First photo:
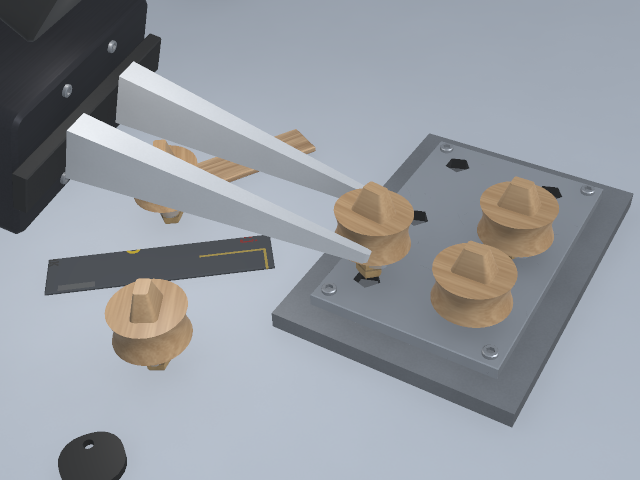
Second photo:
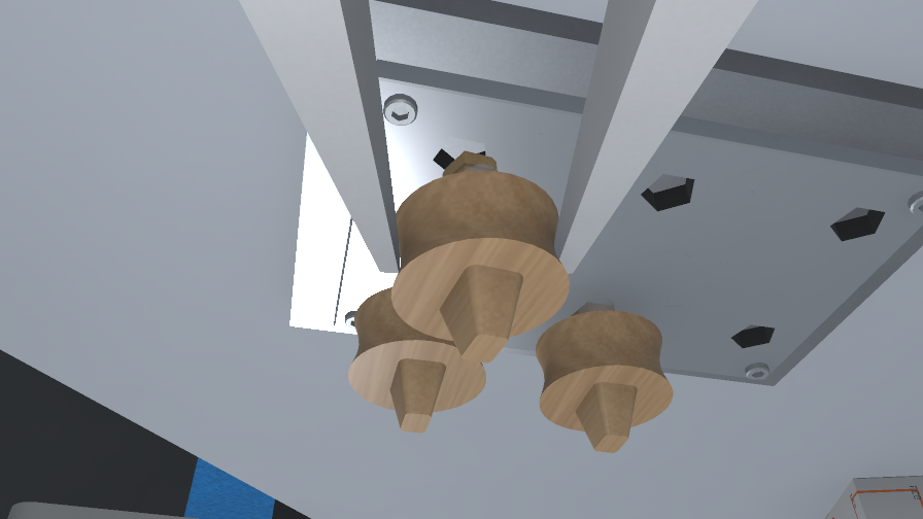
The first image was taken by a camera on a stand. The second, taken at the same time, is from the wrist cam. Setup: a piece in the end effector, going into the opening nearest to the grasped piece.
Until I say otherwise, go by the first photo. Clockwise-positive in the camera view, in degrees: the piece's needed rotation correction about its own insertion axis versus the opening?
-9°
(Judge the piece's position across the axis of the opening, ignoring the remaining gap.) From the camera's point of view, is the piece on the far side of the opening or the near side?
The far side
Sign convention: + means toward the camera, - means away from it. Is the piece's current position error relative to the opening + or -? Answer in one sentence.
The error is -.
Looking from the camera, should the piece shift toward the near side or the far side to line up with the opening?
Near side
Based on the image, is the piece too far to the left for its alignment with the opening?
No
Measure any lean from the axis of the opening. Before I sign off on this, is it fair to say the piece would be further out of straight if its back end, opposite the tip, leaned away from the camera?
Yes
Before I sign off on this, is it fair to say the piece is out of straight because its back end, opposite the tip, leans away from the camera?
Yes
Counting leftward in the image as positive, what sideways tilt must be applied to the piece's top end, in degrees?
3°
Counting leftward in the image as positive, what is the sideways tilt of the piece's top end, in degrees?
-3°
